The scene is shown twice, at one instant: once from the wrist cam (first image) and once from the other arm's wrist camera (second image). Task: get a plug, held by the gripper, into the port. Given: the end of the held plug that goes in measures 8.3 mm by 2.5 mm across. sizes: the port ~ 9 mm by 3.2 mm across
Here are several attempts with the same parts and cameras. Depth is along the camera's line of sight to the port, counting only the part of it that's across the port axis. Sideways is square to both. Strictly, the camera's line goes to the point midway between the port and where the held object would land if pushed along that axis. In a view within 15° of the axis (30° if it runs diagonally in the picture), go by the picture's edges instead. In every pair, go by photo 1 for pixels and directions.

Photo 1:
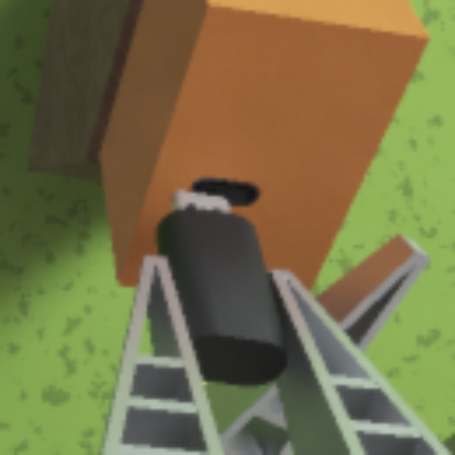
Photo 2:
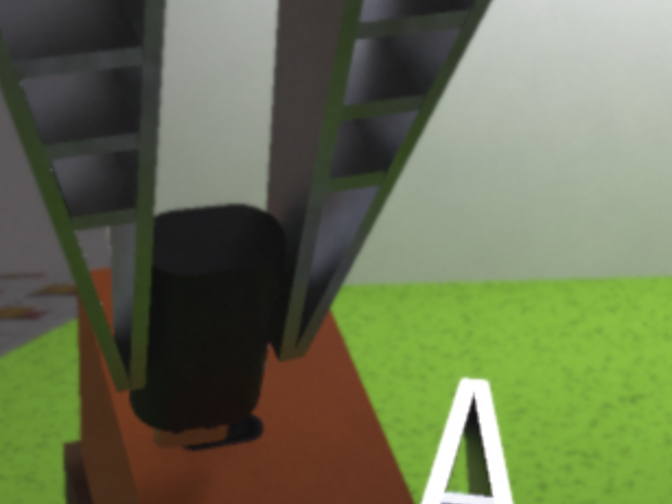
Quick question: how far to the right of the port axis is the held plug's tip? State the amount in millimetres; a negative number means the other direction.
-4
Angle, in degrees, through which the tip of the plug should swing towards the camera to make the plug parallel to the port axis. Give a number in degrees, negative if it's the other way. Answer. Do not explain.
-3
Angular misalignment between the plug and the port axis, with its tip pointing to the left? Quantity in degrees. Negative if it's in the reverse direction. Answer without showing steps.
-1
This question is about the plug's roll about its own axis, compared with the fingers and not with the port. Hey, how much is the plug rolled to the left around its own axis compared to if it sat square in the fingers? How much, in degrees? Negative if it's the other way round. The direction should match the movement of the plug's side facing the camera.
-4
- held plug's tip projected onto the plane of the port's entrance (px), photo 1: (197, 194)
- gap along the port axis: 1 mm

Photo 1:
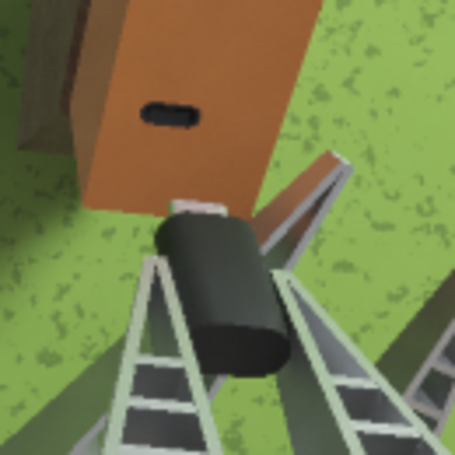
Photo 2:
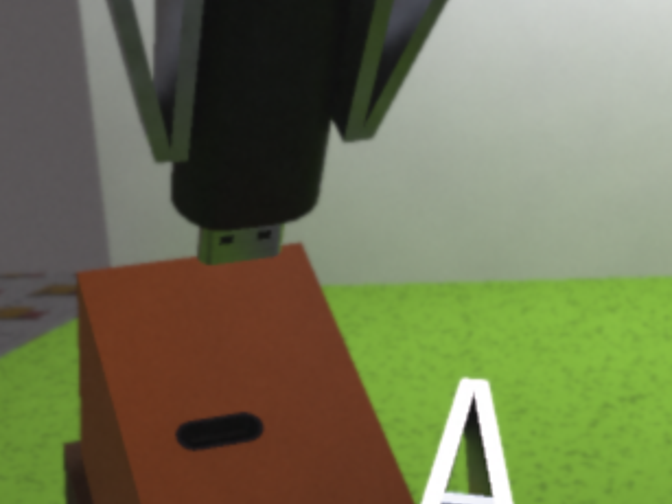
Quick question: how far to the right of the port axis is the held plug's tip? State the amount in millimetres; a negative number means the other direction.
0
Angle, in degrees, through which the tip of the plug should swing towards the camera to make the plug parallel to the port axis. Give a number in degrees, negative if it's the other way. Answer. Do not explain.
0
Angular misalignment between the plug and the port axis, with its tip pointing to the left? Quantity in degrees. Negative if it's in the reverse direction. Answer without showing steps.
0
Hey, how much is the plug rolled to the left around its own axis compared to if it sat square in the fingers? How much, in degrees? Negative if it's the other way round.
0
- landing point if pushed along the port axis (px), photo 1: (170, 115)
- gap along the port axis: 27 mm

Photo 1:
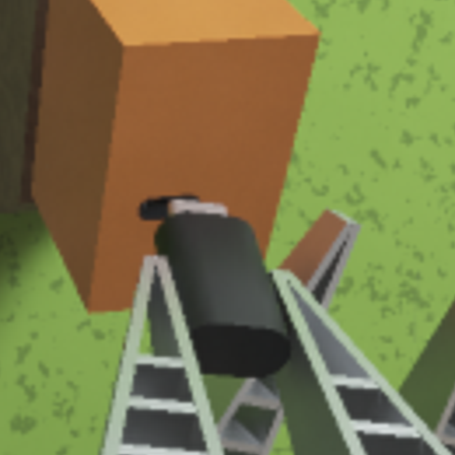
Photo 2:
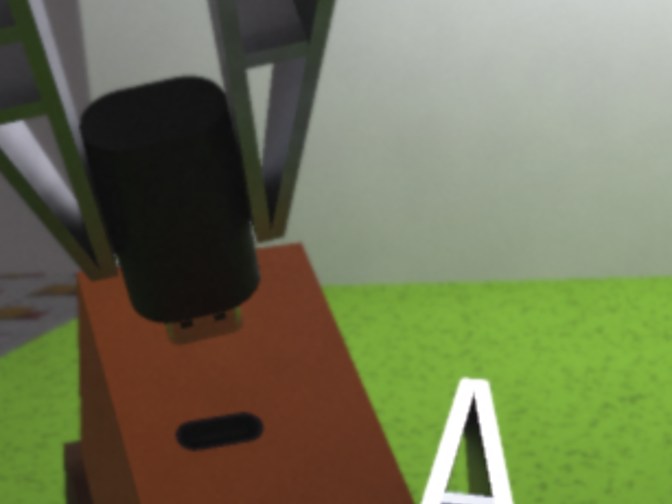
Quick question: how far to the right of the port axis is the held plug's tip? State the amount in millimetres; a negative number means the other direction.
3
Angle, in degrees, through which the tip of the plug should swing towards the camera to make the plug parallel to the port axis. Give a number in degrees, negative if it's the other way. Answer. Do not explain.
7
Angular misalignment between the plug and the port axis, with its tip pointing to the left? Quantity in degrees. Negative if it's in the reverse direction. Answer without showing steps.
-10
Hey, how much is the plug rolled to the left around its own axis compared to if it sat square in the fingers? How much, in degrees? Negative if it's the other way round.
0
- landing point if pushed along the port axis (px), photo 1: (172, 172)
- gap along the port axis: 10 mm

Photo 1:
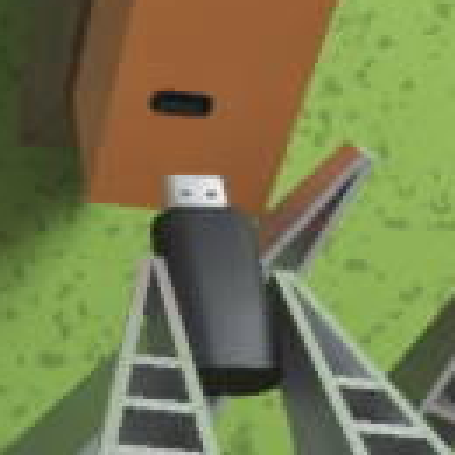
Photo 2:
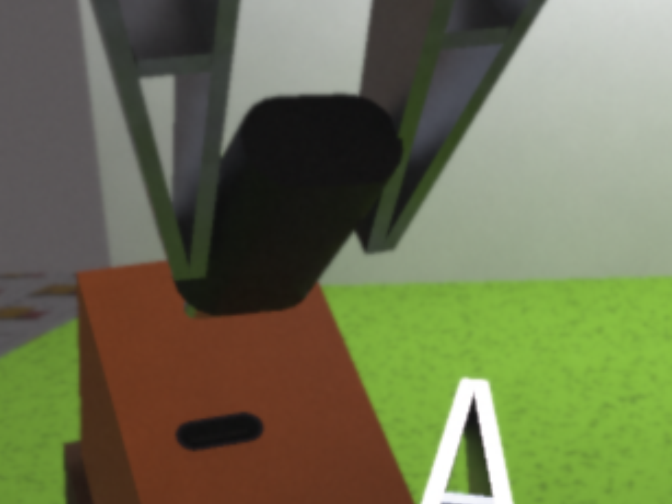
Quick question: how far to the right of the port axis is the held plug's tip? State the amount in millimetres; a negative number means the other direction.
-1
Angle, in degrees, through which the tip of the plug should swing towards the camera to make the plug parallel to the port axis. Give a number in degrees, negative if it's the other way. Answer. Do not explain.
-21
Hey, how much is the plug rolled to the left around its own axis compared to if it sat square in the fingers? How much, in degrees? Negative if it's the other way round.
-1
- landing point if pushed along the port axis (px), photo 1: (172, 106)
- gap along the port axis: 21 mm
